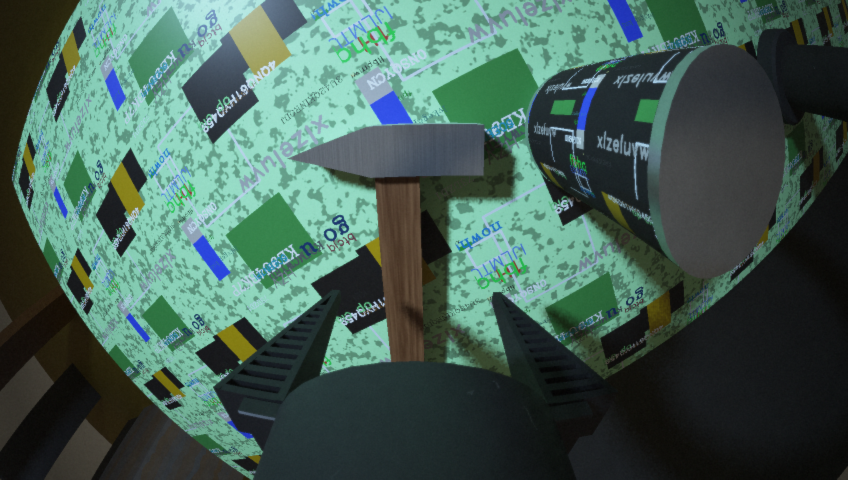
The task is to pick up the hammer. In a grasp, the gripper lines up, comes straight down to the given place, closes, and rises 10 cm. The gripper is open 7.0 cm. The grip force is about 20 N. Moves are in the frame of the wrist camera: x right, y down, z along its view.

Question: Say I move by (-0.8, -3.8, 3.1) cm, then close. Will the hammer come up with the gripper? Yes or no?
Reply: Yes

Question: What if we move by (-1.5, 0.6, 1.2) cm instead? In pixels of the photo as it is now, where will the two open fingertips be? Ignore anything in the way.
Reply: (319, 300) and (457, 304)

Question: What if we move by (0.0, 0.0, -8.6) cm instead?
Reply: (241, 360) and (575, 366)

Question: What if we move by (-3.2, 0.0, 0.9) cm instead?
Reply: (285, 289) and (422, 294)
